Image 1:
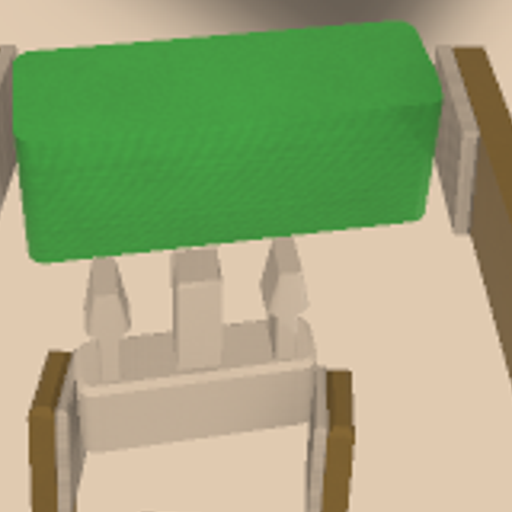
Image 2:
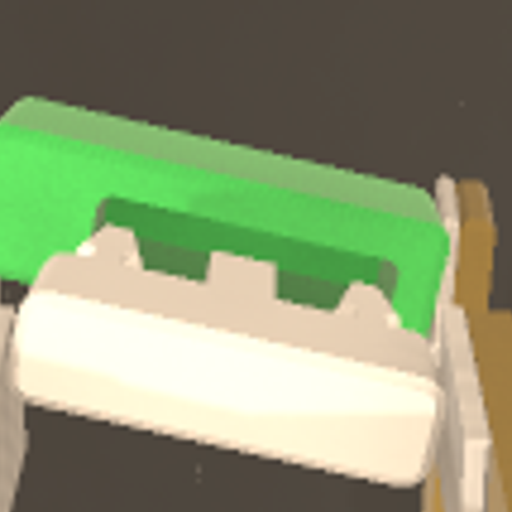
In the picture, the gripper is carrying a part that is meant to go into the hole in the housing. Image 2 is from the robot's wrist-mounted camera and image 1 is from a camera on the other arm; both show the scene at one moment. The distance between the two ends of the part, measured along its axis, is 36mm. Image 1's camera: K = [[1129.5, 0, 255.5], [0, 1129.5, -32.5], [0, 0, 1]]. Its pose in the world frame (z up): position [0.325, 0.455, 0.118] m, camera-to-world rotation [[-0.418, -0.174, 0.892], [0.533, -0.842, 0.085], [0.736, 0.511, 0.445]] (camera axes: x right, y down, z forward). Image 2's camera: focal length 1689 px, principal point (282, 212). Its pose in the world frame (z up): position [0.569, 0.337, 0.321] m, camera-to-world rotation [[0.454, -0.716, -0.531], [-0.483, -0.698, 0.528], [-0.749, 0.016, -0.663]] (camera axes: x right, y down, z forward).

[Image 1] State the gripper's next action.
Shift the part 0.6 mm left. Then guide it straight in.
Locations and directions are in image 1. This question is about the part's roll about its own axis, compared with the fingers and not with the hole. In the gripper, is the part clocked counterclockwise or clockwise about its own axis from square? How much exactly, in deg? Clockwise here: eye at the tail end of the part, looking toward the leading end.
13° clockwise
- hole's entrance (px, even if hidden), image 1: (193, 208)
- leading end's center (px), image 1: (197, 265)
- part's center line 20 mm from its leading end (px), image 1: (196, 352)
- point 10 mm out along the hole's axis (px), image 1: (193, 257)
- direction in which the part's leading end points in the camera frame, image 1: [0.03, -0.82, -0.57]
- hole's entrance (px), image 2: (243, 264)
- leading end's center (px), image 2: (236, 287)
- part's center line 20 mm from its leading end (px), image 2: (231, 340)
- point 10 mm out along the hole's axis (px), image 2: (241, 286)
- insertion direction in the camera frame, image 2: [0.00, -0.20, 0.98]
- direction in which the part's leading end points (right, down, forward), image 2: [0.00, -0.20, 0.98]
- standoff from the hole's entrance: 12.2 mm
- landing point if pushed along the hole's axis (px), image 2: (238, 260)
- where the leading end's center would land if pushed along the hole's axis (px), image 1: (197, 206)
